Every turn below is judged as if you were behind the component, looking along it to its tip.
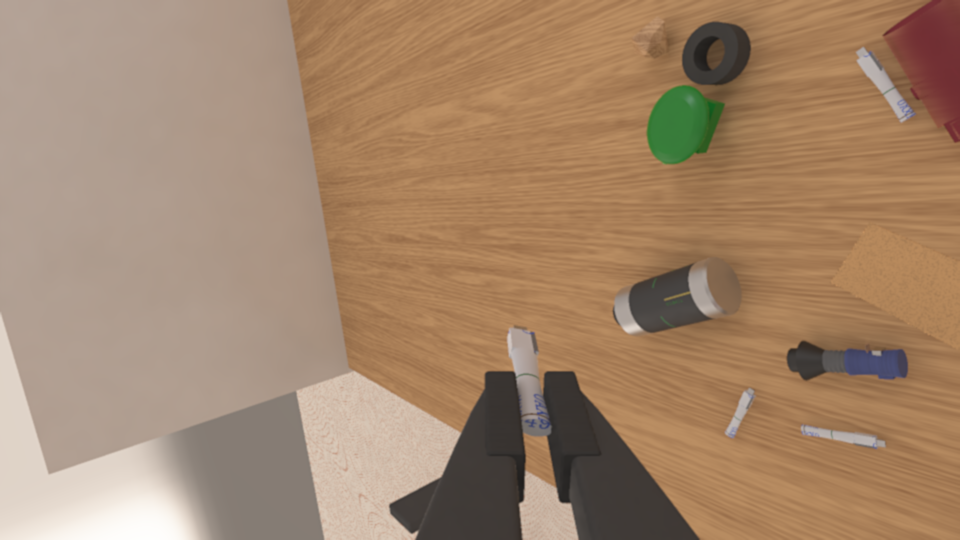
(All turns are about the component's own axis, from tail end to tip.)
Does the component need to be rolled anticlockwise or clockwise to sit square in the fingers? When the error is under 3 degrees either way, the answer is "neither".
Anticlockwise
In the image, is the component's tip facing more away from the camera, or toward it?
Away
